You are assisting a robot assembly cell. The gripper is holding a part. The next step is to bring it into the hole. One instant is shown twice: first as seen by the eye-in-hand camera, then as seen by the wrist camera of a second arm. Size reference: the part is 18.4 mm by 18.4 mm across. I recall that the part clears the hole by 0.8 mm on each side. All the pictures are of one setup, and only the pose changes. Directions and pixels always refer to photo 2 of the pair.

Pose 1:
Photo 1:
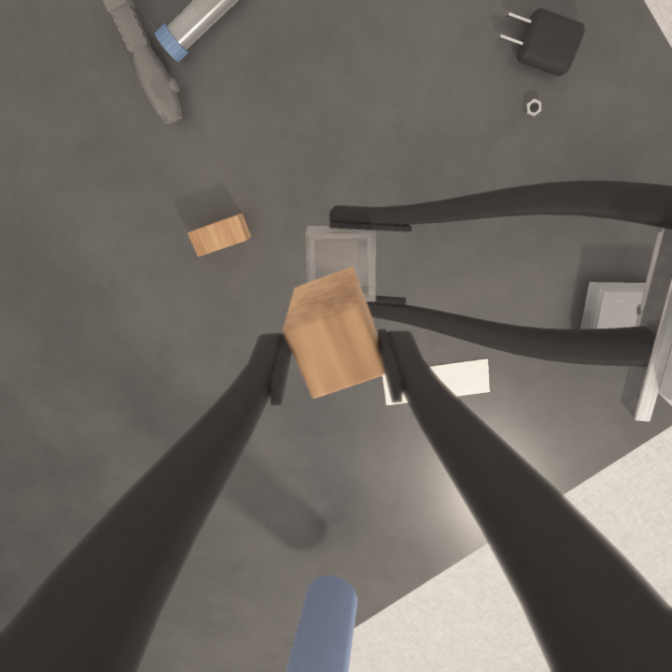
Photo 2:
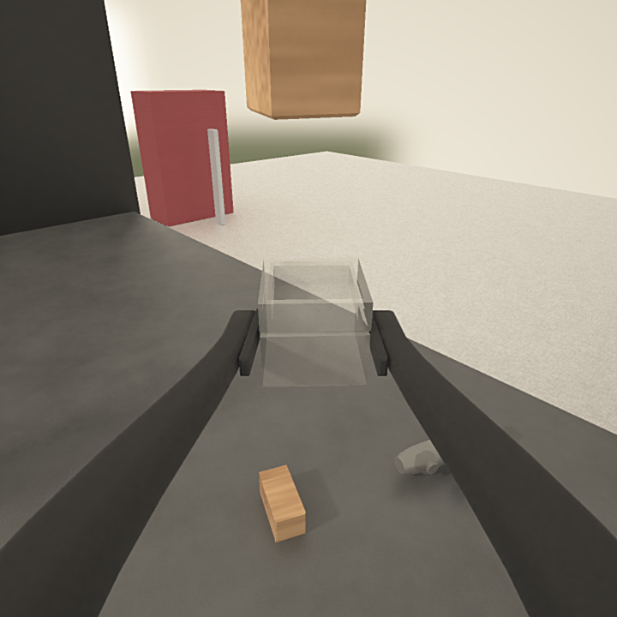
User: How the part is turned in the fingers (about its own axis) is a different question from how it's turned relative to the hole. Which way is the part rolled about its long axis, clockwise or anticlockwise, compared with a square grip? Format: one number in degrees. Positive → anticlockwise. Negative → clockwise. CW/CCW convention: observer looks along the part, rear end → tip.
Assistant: +19

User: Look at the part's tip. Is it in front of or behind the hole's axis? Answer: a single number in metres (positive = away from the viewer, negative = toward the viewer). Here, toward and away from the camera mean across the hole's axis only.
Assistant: +0.0026

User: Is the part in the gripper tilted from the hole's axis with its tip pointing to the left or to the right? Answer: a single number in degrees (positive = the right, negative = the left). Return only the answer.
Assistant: 0

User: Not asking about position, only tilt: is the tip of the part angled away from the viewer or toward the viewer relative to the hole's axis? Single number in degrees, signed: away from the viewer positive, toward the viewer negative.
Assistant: 0
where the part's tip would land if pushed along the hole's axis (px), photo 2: (301, 274)
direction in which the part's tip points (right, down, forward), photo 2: [-0.01, 0.87, 0.49]

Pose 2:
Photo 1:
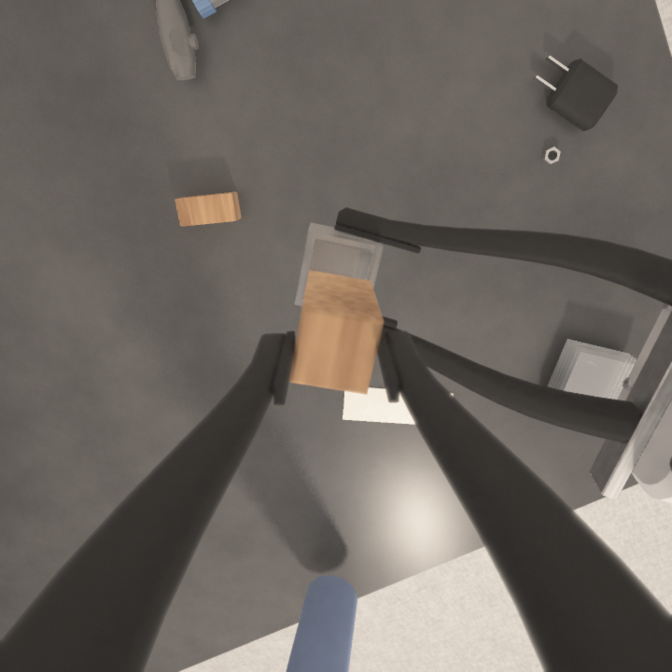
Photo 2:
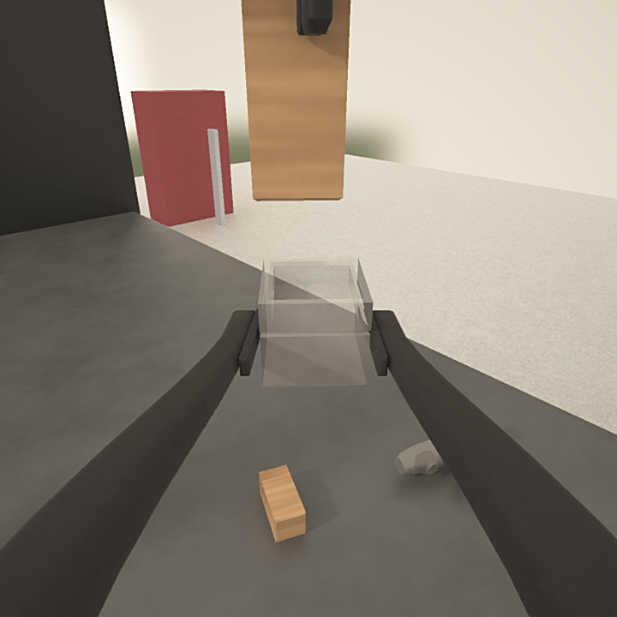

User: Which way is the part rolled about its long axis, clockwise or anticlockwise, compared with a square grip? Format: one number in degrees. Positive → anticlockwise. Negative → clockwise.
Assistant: -12

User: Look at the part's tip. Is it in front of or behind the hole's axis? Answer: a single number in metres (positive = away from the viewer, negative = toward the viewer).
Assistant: +0.0004

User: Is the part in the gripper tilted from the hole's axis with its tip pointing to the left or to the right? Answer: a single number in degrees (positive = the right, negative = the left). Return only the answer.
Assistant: 0

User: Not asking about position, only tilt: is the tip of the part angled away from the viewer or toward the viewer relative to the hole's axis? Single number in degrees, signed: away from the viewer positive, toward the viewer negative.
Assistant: 0
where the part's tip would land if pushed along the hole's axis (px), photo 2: (297, 277)
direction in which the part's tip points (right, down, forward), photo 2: [-0.01, 0.87, 0.49]
